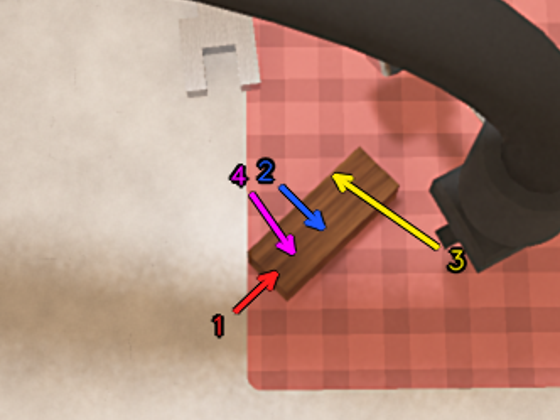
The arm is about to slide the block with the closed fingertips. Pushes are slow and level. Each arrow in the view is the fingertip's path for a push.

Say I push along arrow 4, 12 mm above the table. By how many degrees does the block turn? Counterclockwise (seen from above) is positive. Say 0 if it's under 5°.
23
